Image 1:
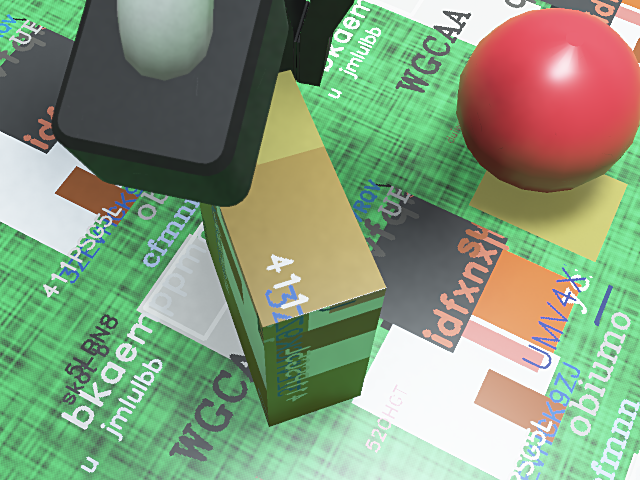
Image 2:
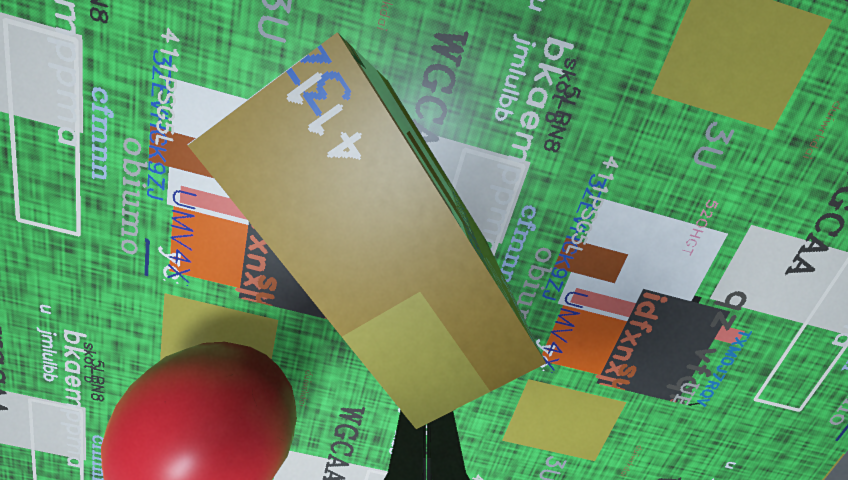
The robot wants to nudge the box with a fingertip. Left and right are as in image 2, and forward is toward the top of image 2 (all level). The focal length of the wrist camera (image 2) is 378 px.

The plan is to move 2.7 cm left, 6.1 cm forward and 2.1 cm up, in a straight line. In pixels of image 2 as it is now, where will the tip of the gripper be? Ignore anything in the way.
(299, 278)

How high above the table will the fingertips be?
7.7 cm

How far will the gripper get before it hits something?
About 2.2 cm
